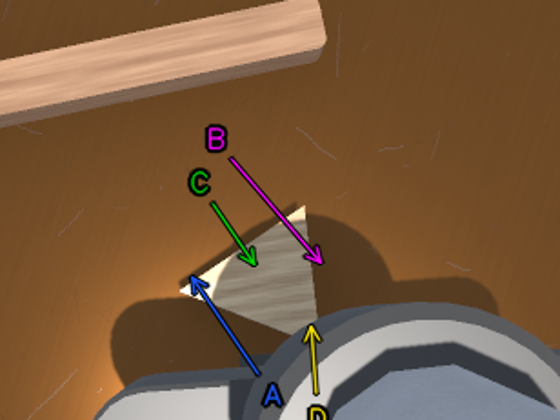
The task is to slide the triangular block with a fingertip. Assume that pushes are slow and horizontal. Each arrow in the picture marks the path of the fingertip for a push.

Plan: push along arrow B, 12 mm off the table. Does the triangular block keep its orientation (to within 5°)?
No
